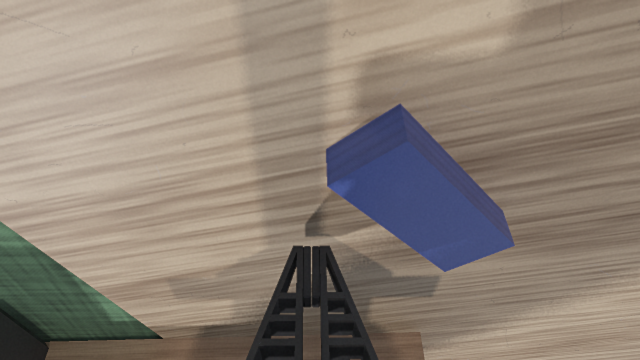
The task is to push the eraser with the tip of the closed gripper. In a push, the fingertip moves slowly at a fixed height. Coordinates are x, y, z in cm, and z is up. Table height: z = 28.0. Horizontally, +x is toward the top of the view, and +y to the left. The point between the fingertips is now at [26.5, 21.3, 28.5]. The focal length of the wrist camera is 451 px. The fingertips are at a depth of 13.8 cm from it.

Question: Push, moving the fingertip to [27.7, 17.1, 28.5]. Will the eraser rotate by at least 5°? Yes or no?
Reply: Yes
